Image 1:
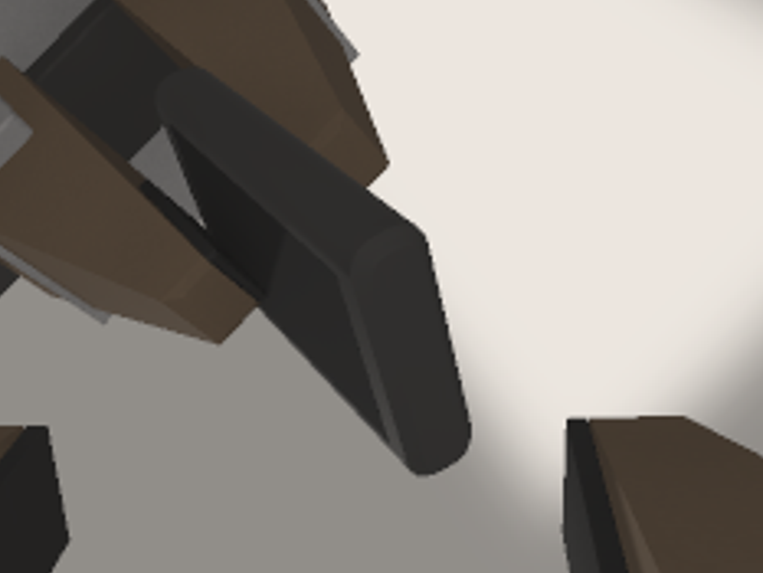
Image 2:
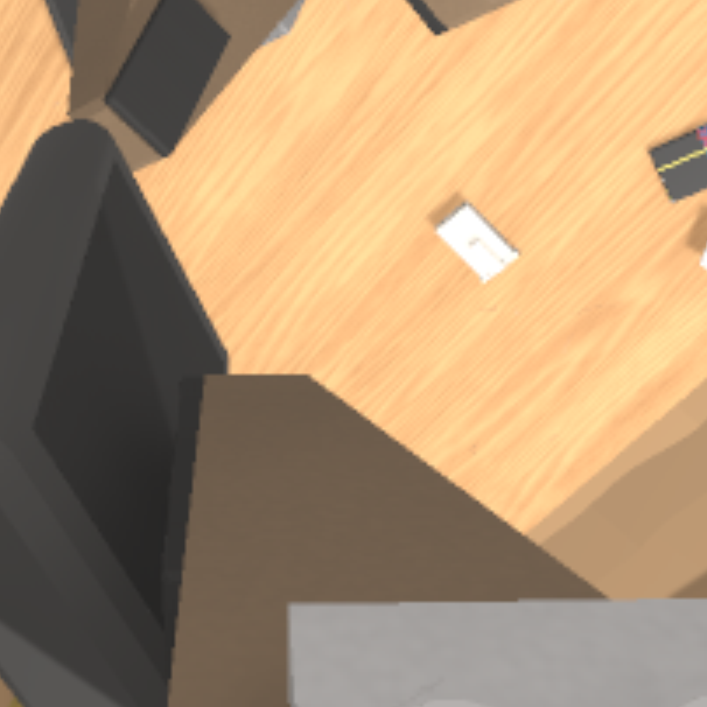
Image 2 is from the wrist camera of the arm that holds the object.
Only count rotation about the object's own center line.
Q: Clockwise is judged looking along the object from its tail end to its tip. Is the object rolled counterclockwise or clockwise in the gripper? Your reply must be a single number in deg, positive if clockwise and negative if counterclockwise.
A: -24

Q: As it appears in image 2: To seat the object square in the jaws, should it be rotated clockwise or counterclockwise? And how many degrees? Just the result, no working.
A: 24° clockwise

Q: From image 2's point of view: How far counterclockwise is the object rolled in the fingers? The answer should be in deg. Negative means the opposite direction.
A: 24

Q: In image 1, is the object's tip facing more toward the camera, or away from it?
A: Toward
